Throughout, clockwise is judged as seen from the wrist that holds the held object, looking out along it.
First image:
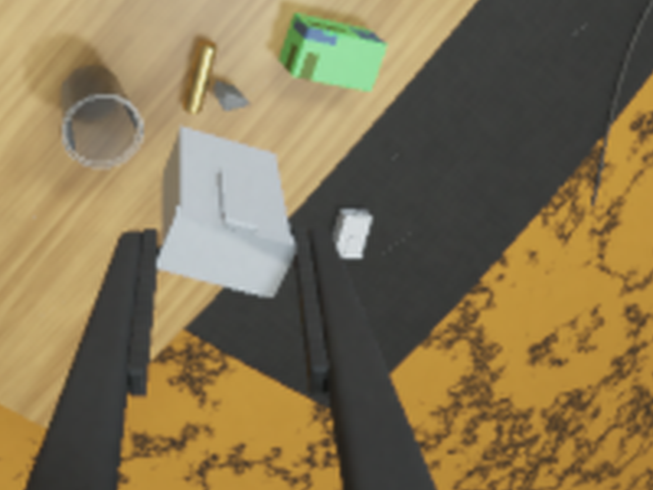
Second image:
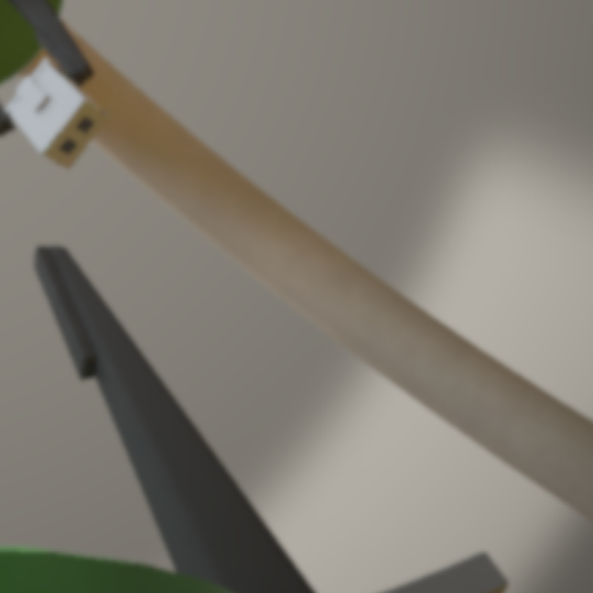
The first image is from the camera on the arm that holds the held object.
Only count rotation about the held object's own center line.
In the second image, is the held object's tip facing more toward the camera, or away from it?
Toward

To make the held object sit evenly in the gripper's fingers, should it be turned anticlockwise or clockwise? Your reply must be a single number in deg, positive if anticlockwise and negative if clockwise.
20.6
